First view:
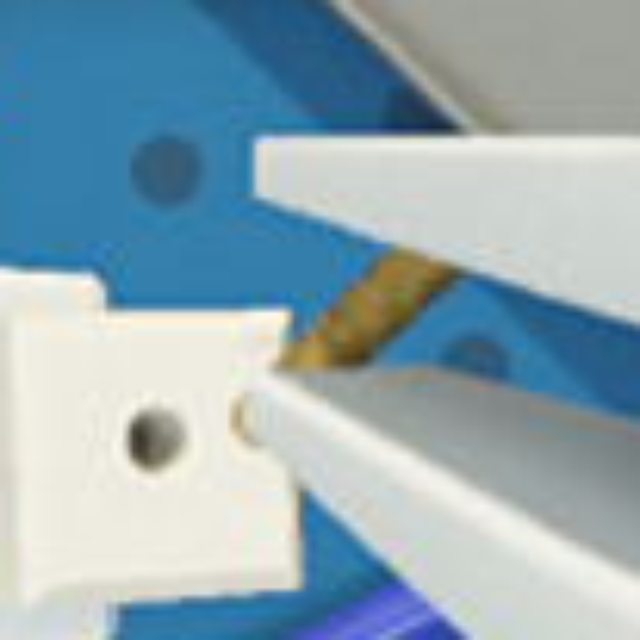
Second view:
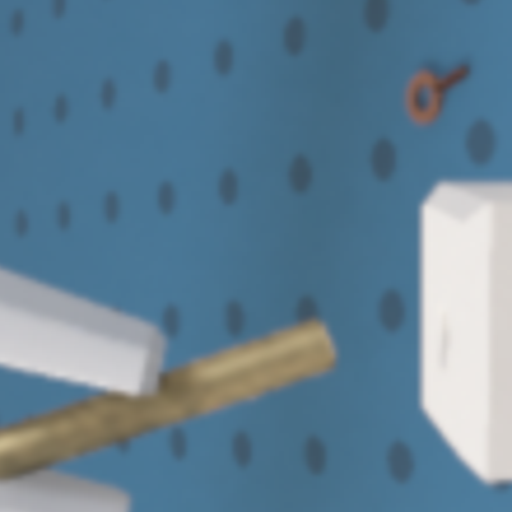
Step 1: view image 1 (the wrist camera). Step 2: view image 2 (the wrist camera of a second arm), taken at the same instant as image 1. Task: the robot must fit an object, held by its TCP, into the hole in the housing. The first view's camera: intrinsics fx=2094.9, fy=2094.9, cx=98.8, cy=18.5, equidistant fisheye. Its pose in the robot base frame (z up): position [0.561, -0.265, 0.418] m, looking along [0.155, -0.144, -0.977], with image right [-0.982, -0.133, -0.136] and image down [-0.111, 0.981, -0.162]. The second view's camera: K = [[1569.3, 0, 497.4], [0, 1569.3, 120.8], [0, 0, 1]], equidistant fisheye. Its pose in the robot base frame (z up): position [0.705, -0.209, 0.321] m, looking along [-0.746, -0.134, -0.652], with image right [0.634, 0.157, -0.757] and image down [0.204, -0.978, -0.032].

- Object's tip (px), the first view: [256, 422]
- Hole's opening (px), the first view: [159, 441]
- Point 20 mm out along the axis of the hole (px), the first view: [249, 436]
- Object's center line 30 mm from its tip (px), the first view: [393, 291]
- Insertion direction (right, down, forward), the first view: [-0.36, 0.20, 0.91]
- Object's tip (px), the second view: [328, 342]
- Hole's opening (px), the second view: [442, 336]
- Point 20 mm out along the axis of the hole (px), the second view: [254, 338]
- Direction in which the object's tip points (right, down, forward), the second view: [0.93, -0.32, 0.21]
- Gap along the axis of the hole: 11.7 mm
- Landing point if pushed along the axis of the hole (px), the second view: [435, 341]
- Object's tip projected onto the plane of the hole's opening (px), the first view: [204, 426]
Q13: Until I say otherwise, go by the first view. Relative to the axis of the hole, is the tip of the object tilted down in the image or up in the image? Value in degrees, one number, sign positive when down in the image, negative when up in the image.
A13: +19
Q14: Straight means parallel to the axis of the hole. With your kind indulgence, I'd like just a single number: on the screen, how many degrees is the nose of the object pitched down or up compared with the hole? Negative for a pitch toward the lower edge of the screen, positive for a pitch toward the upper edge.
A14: -19°
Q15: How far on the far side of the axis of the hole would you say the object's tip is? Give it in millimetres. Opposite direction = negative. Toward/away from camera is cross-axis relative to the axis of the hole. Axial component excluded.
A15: +4.7
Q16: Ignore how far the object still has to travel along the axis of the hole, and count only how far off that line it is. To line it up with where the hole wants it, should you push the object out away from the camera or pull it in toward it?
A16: Pull in
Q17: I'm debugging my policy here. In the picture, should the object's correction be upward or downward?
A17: Downward
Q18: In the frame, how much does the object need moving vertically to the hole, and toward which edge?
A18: 1.2 mm, toward the bottom edge
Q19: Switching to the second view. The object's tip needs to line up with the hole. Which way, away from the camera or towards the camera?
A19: Towards
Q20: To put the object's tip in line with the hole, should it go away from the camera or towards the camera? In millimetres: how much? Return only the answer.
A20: Towards, 4.9 mm
